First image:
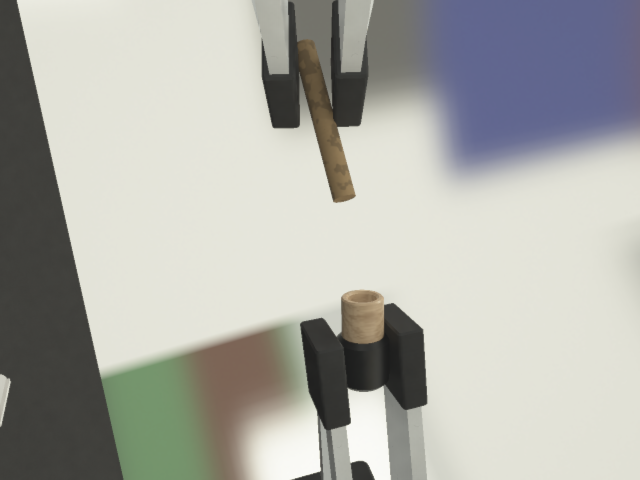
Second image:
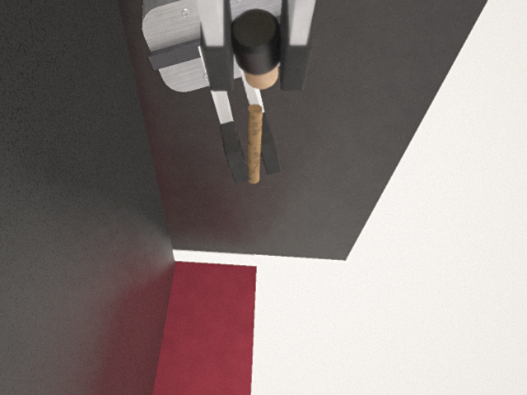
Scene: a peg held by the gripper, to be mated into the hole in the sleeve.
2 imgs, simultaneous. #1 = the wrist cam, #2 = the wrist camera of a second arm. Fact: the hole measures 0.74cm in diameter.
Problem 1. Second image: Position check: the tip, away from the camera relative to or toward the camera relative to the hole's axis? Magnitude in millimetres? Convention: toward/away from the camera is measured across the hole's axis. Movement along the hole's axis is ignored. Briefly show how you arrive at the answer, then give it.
The second image: tip at [255, 108], hole at [261, 74]
The first image: tip at [344, 198], hole at [362, 296]
Let g be the gap along the axis, d the offset away from the second image's camera, and s the offset to the right in the second image
s ≈ -4.4 mm
In the second image it looks 12.2 mm out along the axis: 0.5 g - 0.86 d - 0.03 s = 12.2
In the first image it looks 23.5 mm out along the axis: 0.94 g - 0.35 d + 0.06 s = 23.5
Solving: g = 25.6 mm, d = 0.8 mm
Answer: away, 0.8 mm

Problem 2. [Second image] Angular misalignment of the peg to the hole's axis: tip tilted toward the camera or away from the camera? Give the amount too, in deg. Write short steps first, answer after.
Tip at [255, 108]
30 mm back along its center line: [253, 161]
If it were straight, that would be at [261, 136]
The difference has a component of 25.7 px toward the camera
At about 2.07 px/mm, that's 25.7 / 2.07 = 12.4 mm
Its back end leans asin(12.4 / 30) = 24° that way, so its tip points away from the camera
Answer: away, 24°

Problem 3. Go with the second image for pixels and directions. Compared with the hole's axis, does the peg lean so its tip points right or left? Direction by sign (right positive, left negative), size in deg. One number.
+10

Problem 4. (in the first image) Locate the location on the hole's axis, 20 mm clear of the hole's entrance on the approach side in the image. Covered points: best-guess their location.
[361, 220]

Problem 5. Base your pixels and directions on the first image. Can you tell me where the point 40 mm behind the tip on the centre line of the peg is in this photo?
[305, 51]

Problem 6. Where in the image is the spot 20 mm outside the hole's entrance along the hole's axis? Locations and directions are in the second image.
[265, 102]

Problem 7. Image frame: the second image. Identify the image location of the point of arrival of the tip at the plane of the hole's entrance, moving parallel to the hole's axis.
[247, 74]

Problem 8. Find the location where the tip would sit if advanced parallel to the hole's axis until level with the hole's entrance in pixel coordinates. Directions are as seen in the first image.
[345, 298]

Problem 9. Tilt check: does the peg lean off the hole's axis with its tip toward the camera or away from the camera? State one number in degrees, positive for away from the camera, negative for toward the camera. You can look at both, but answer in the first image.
-23

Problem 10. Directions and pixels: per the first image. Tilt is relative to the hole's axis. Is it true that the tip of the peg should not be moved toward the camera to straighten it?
Yes
